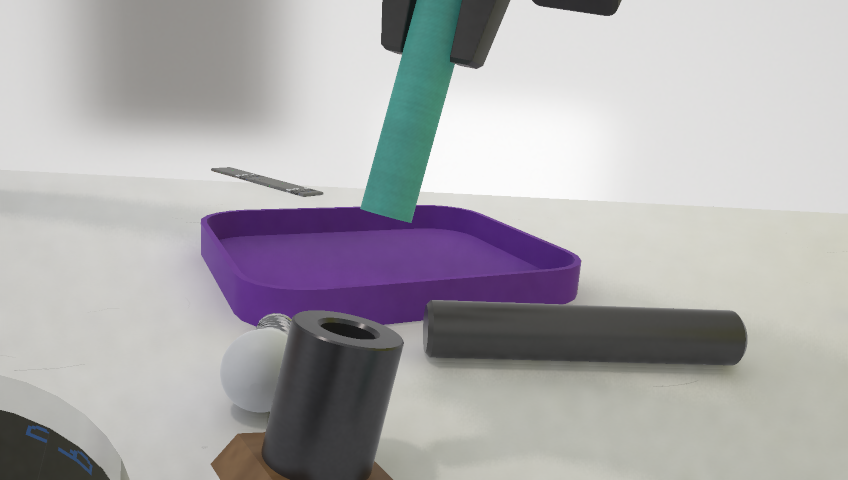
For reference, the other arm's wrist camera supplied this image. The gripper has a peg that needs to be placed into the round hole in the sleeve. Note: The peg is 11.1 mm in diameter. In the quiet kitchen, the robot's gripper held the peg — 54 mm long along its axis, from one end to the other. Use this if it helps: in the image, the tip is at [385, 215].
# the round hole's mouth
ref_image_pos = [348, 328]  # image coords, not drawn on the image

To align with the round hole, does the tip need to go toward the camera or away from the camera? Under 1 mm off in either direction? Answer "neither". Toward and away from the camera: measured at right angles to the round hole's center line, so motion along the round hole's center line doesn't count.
Toward

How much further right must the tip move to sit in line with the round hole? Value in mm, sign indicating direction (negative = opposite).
-1.9

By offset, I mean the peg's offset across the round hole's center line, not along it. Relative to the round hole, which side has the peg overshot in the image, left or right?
Right

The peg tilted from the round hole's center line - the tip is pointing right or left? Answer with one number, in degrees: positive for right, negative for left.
-2

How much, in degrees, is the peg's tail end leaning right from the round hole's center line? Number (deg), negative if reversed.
+2

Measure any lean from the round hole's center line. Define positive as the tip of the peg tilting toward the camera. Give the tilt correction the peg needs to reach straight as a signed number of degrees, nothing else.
-4

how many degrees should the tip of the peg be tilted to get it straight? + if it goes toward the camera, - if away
-4°
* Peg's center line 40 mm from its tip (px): [436, 30]
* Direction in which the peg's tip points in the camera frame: [-0.27, 0.96, 0.04]
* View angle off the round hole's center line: 75°
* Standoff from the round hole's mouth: 24.3 mm
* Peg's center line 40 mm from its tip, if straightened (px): [432, 25]
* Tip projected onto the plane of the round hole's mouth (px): [359, 325]
